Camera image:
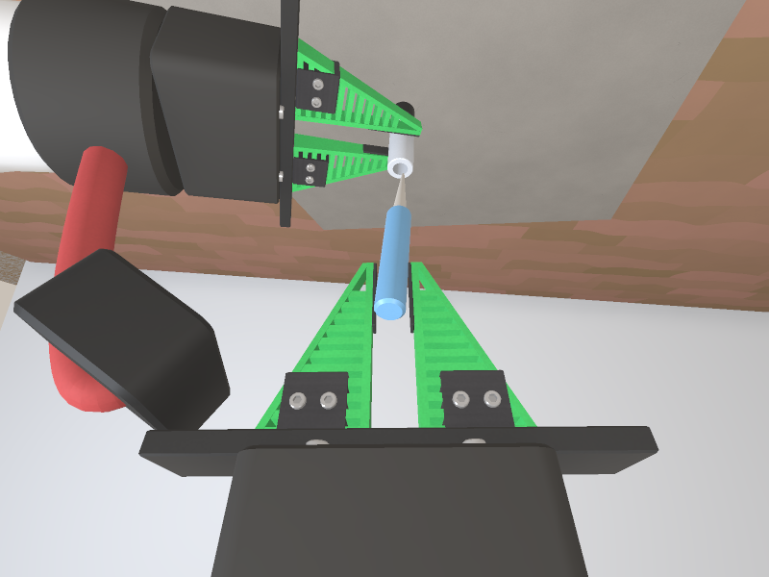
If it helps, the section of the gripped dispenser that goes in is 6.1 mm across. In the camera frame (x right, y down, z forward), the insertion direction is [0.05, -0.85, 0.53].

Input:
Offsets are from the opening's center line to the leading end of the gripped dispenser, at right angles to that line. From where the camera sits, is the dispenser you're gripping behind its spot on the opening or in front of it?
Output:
Behind

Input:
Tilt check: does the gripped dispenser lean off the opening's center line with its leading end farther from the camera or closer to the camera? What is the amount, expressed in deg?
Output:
Farther, 14°

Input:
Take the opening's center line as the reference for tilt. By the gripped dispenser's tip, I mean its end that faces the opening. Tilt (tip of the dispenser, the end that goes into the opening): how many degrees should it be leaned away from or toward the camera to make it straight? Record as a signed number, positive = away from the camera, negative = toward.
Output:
-14°

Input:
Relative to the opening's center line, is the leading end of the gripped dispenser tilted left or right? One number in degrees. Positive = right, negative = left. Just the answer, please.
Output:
2

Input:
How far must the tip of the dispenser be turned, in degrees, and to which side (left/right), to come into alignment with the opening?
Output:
2 degrees, left

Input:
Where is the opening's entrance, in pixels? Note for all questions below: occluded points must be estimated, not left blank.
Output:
[400, 169]

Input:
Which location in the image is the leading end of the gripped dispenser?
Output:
[403, 174]

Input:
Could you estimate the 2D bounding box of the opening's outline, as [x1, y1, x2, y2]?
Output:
[392, 163, 407, 174]

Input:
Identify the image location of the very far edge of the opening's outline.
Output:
[400, 174]

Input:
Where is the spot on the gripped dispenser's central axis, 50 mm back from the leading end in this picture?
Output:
[396, 239]

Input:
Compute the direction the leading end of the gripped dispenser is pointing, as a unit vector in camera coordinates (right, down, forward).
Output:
[0.08, -0.70, 0.71]

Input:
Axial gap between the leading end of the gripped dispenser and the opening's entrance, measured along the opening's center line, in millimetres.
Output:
2.2 mm

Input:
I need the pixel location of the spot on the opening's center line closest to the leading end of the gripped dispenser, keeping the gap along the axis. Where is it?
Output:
[400, 172]

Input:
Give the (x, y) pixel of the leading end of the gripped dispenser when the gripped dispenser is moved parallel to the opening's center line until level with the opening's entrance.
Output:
[403, 171]
